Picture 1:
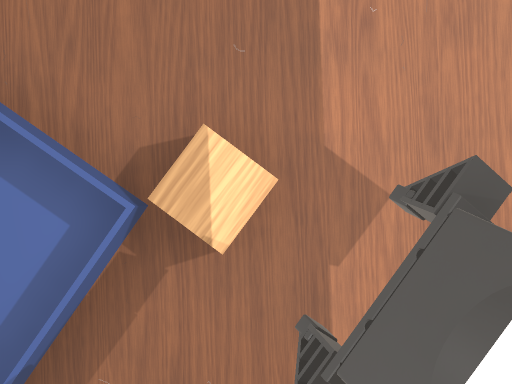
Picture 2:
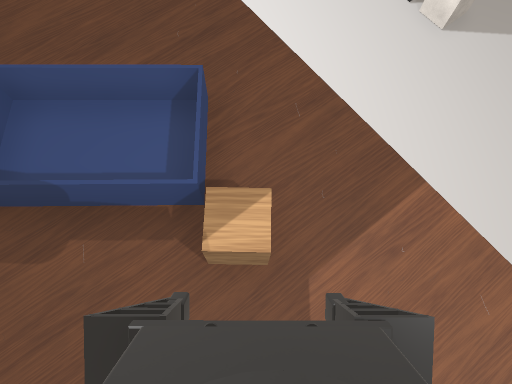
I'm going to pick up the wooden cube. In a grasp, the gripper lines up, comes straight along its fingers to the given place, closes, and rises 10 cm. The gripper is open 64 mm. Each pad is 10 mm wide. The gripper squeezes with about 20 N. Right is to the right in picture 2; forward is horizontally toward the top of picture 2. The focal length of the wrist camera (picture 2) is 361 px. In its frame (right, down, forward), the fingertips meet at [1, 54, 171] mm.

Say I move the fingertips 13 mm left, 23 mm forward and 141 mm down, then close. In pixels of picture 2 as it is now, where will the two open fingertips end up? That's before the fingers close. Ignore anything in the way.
[200, 289] and [274, 290]

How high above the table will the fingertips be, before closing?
25 mm

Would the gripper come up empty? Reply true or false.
true

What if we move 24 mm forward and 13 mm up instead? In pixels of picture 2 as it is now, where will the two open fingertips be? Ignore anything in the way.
[188, 250] and [327, 251]

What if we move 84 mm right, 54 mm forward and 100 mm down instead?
[319, 244] and [400, 244]

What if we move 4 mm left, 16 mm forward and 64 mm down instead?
[199, 287] and [297, 288]

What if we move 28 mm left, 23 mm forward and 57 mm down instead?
[160, 275] and [261, 276]

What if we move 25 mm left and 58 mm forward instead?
[149, 191] and [270, 192]

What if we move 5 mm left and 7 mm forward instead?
[180, 290] and [314, 291]

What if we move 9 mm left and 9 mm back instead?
[168, 326] and [307, 327]

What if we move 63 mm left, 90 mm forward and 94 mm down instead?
[135, 197] and [215, 197]
